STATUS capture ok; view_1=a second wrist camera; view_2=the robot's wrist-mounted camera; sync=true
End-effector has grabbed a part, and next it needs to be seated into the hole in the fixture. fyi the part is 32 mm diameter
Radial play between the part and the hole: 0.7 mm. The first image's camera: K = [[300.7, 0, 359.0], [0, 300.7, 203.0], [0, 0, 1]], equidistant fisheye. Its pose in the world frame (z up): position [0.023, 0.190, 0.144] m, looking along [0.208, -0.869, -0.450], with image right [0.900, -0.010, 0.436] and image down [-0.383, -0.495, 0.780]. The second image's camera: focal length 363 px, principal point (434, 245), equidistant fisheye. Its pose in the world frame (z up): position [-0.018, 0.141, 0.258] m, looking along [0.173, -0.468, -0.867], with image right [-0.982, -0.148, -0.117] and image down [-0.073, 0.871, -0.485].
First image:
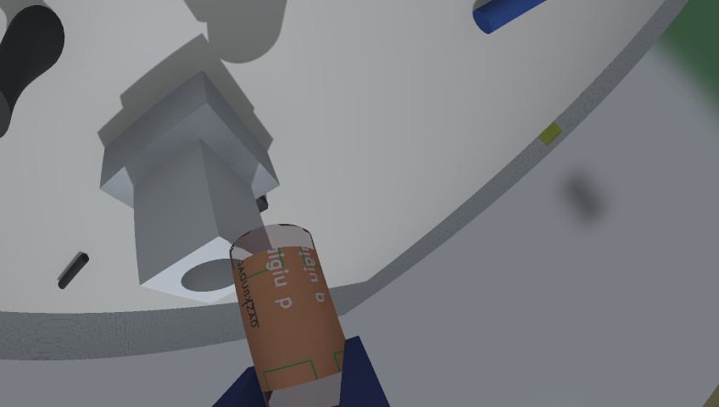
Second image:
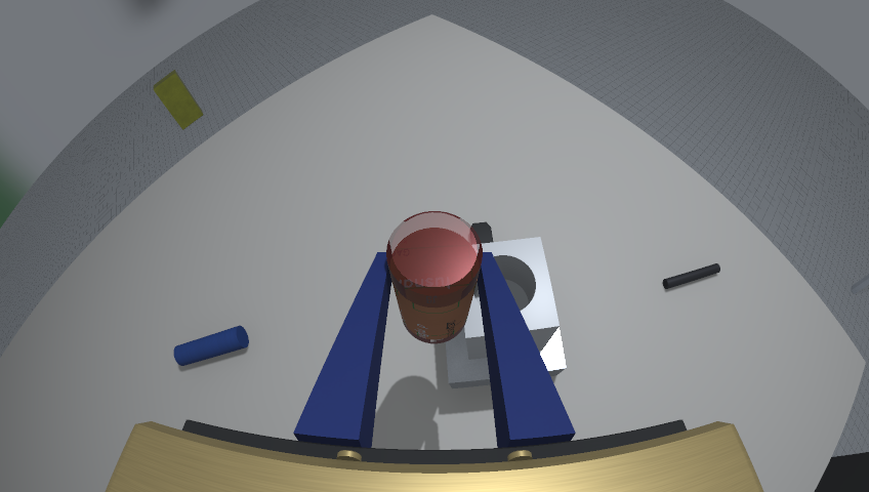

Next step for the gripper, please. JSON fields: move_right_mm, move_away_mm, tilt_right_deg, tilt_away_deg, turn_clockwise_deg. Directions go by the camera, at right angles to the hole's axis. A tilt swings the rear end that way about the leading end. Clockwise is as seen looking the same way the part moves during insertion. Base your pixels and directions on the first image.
{"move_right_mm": -26.2, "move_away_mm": 28.5, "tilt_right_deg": 6, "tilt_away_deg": -3, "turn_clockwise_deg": 0}
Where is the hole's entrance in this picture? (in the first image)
(215, 276)
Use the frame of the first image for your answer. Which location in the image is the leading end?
(269, 242)
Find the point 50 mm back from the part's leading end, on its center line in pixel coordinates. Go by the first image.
(307, 374)
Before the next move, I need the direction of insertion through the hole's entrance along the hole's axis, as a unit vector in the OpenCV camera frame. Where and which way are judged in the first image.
[-0.44, -0.78, 0.45]
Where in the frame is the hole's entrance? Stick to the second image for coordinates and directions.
(504, 283)
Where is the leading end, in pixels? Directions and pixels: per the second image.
(434, 313)
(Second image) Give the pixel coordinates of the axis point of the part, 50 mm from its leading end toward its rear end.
(434, 267)
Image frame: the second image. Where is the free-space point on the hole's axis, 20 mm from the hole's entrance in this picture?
(506, 267)
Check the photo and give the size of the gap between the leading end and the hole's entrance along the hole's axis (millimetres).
5.6 mm
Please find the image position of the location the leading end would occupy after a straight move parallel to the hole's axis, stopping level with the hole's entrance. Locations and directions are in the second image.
(435, 316)
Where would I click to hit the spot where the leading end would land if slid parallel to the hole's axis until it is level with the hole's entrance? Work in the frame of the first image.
(265, 230)
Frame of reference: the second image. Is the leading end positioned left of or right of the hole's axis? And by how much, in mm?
left, 35.8 mm
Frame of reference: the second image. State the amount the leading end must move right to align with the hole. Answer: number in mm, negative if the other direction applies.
35.8
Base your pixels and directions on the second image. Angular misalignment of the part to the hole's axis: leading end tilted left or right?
left
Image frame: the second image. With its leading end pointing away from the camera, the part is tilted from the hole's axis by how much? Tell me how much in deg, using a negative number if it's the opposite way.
0
